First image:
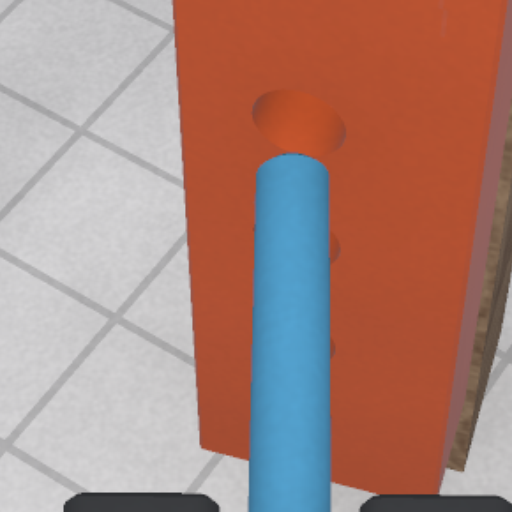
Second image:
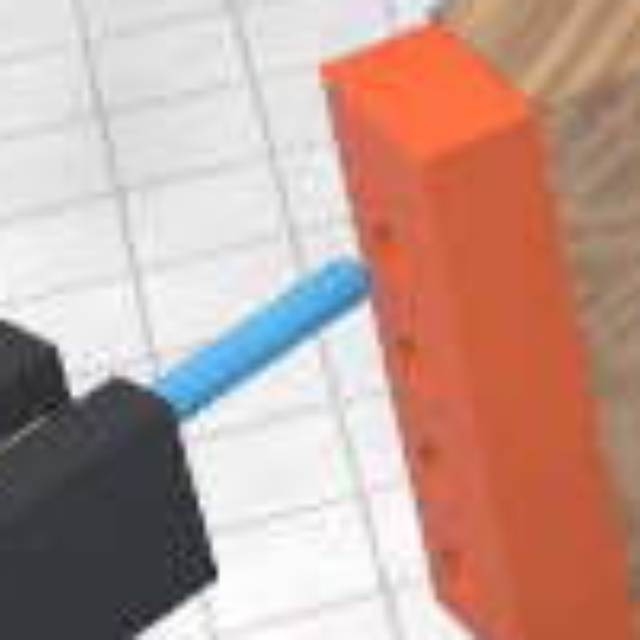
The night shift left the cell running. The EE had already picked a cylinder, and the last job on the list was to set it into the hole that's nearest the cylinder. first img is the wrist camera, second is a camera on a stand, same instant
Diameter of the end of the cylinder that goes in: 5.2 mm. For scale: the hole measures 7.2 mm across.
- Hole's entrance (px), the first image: (298, 123)
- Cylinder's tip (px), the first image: (292, 168)
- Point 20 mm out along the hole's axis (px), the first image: (215, 343)
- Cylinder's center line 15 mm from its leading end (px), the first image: (291, 345)
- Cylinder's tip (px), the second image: (357, 274)
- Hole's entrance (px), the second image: (389, 254)
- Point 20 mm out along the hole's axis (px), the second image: (206, 333)
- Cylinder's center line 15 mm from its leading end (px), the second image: (242, 352)
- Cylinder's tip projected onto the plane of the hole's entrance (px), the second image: (393, 259)
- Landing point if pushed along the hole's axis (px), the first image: (307, 127)

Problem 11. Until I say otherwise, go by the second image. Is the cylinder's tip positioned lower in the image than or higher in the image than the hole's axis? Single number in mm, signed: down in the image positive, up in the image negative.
0.6

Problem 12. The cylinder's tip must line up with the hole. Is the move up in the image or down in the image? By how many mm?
0.6 mm up

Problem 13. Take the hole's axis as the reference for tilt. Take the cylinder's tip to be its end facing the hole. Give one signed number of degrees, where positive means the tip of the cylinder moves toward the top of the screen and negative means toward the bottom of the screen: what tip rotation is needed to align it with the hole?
-10

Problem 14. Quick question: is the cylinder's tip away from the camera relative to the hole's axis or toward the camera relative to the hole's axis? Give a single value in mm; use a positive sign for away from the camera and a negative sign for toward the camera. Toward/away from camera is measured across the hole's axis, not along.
-0.5

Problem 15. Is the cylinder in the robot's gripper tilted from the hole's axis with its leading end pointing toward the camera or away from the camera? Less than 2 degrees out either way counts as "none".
Away
